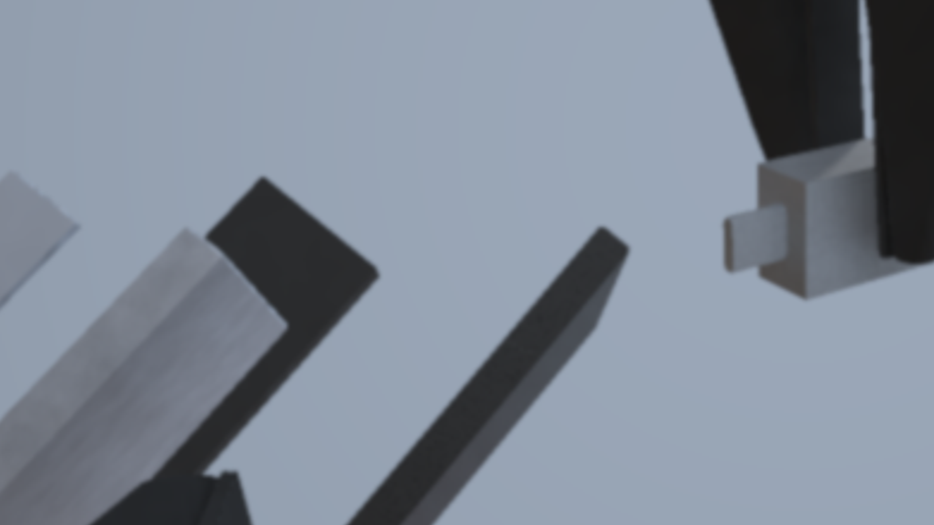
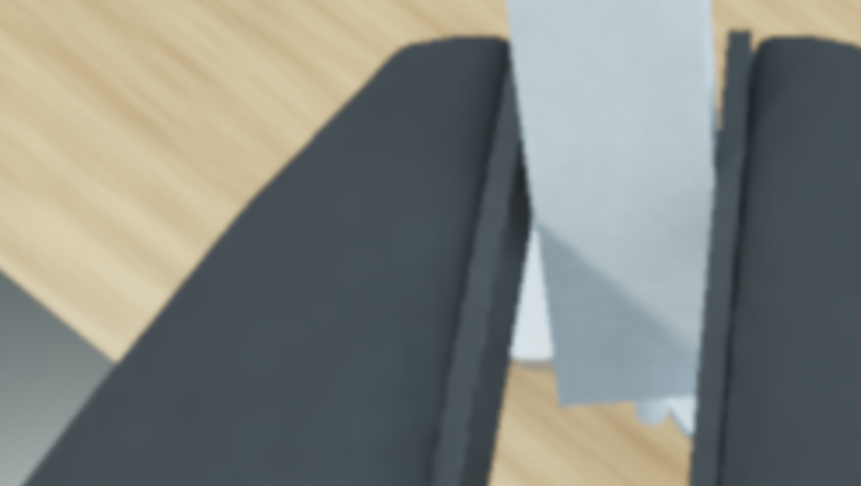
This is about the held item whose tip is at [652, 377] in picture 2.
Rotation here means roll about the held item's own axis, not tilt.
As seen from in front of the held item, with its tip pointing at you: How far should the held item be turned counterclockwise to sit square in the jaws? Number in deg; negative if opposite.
5
